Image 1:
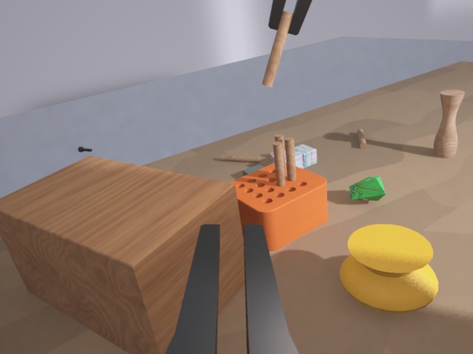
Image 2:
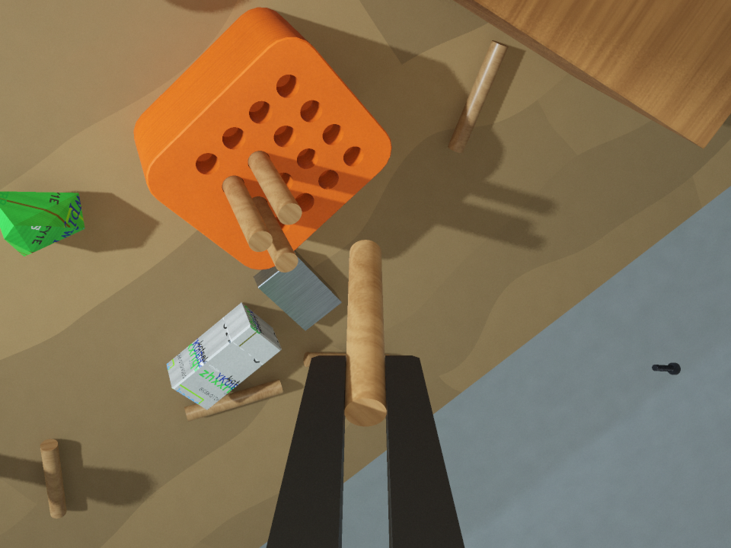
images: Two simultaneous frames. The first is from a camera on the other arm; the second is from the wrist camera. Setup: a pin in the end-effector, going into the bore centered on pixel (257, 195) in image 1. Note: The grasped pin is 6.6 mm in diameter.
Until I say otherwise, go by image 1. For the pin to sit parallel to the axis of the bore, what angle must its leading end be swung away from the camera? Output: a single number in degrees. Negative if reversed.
1
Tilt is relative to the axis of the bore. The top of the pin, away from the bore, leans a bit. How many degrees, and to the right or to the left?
22° to the right
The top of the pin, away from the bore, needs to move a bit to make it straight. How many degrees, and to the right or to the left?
22° to the left
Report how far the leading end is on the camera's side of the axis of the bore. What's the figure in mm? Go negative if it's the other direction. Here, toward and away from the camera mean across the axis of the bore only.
2
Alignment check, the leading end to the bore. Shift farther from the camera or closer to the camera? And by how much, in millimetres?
2 mm farther
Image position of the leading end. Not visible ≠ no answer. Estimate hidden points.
(267, 85)
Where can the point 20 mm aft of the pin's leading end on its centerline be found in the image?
(276, 52)
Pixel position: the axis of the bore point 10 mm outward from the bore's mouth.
(256, 183)
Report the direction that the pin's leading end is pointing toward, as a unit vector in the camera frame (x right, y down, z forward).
[-0.24, 0.87, 0.43]
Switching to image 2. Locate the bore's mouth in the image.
(311, 111)
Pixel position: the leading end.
(365, 253)
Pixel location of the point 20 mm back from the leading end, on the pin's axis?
(365, 317)
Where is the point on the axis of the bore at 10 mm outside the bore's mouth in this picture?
(322, 124)
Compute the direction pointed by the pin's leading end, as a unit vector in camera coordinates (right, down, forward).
[0.00, -0.61, 0.79]
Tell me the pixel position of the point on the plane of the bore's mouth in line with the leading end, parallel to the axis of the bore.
(266, 111)
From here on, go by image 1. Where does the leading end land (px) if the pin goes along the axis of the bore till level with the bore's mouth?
(277, 195)
